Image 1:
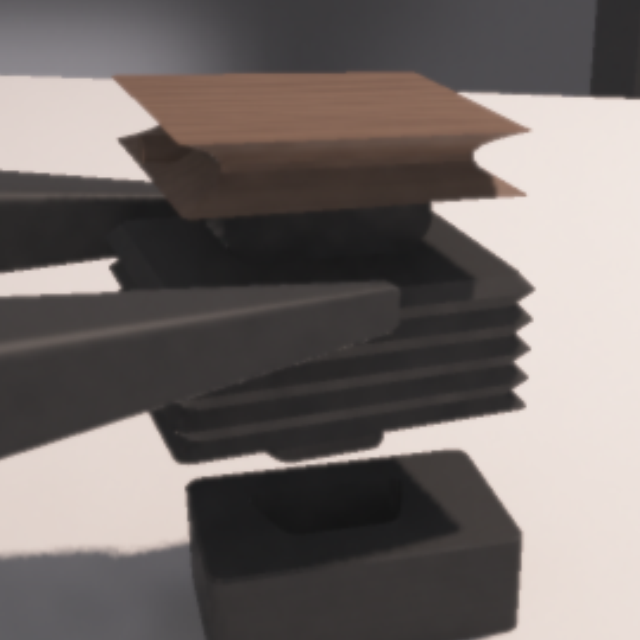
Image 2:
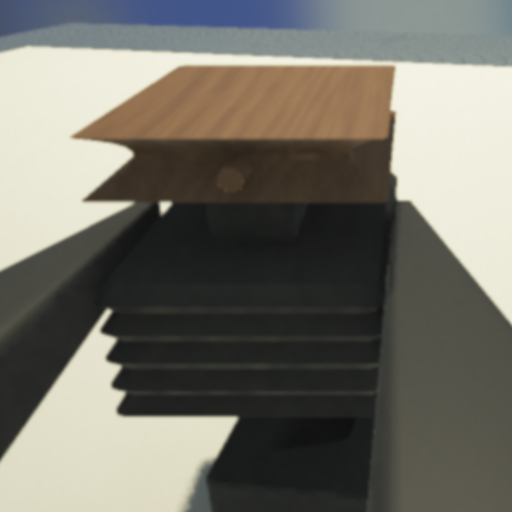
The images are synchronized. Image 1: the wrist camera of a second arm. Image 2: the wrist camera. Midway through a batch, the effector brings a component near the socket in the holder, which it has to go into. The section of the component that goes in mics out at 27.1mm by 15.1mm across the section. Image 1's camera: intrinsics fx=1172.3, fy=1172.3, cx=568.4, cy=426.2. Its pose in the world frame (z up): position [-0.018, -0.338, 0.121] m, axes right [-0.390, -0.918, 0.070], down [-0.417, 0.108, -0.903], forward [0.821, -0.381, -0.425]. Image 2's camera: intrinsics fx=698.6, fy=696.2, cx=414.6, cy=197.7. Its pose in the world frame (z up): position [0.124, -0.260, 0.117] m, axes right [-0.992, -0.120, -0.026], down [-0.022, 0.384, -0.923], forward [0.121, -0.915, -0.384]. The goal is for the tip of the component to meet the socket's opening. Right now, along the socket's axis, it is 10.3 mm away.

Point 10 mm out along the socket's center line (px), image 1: (333, 455)
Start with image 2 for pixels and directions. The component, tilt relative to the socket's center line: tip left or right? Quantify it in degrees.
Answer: Left, 2°
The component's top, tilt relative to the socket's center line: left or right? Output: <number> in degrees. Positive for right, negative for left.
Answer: +2
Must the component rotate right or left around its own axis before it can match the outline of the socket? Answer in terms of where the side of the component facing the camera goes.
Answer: Left
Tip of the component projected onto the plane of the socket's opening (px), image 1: (320, 489)
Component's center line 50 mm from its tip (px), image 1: (317, 153)
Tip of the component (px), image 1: (319, 438)
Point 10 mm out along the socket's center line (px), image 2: (319, 367)
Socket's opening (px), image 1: (334, 506)
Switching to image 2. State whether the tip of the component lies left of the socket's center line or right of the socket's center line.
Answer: Left
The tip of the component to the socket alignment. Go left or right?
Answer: Right
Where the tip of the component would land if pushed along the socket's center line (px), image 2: (291, 407)
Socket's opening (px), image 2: (323, 406)
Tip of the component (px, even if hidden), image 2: (286, 367)
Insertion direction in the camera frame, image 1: [-0.07, 0.90, 0.42]
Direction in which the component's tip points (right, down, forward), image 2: [0.00, 0.92, 0.38]
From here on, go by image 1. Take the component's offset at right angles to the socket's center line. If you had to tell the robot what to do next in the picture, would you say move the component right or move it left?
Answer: I'd say move it right.
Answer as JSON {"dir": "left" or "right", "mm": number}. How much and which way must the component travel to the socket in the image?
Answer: {"dir": "right", "mm": 2.3}
